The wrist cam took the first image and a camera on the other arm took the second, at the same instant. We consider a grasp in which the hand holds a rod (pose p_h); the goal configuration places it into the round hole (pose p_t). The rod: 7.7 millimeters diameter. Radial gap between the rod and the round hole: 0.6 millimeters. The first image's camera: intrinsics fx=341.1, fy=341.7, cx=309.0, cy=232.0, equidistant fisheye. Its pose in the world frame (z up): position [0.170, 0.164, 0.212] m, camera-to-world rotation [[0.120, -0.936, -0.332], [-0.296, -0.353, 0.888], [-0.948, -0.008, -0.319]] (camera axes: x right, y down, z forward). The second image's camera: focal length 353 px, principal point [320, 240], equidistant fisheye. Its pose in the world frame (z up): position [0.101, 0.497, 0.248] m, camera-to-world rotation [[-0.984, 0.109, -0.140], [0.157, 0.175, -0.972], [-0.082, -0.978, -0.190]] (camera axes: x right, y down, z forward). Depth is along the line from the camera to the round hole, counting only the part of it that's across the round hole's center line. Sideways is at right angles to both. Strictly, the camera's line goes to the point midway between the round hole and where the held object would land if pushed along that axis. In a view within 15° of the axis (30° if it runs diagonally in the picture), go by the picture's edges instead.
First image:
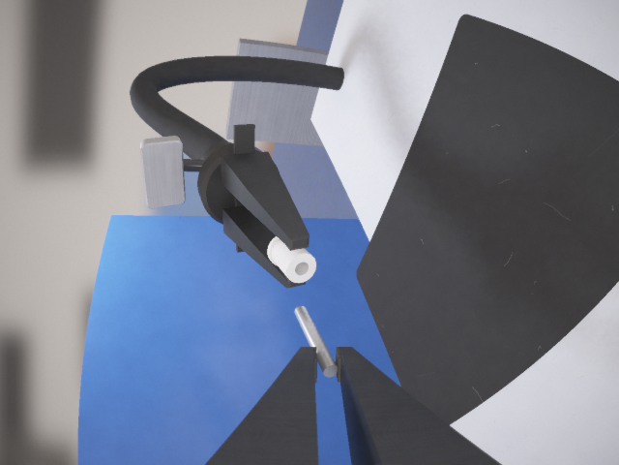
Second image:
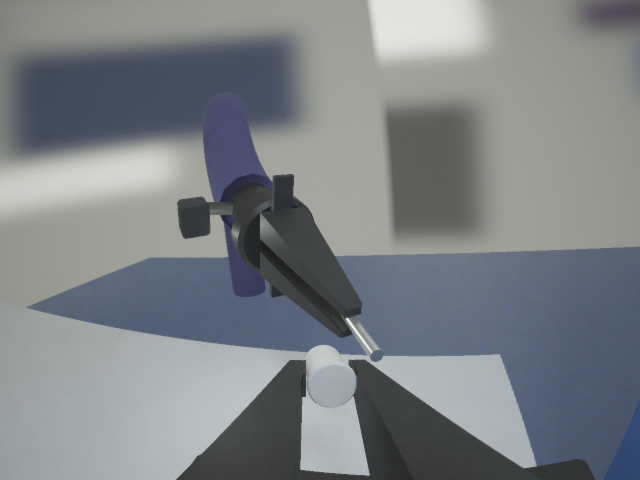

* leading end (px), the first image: [300, 311]
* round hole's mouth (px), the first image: [301, 268]
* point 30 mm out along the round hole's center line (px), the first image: [325, 293]
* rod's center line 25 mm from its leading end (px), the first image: [311, 332]
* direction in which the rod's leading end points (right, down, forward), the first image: [-0.27, -0.30, 0.92]
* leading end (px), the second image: [376, 355]
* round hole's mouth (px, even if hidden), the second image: [322, 362]
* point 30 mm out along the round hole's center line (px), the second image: [315, 344]
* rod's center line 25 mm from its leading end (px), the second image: [362, 335]
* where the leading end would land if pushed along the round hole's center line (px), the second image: [377, 356]
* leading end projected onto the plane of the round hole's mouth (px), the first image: [299, 310]
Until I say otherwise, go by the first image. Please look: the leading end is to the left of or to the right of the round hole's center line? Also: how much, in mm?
17.6 mm left
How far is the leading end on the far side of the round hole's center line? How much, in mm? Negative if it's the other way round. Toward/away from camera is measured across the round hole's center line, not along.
24.2
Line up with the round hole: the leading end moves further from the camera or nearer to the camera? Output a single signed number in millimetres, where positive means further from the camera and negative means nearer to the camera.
-24.2
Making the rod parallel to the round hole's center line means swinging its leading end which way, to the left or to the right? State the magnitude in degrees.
6° left
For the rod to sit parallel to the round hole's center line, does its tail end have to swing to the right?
yes
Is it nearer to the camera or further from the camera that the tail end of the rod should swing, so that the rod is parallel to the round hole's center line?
further
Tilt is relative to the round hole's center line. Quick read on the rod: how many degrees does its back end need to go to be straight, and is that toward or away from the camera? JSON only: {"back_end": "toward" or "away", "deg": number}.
{"back_end": "away", "deg": 9}
